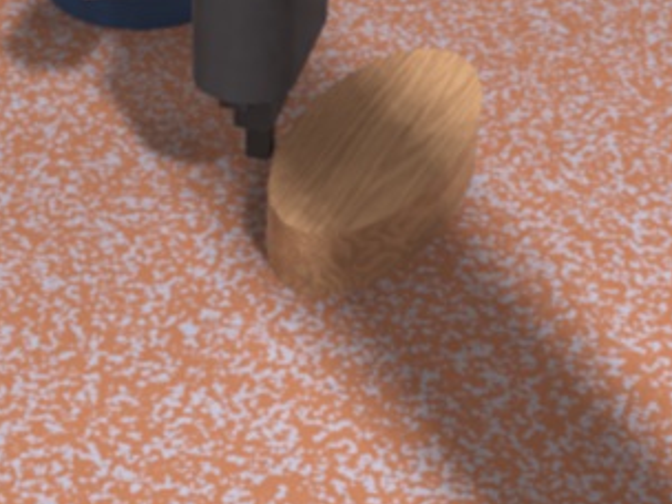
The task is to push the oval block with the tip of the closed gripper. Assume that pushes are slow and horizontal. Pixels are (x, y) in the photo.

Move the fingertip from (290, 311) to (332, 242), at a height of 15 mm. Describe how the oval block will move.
It slides along with almost no turn.
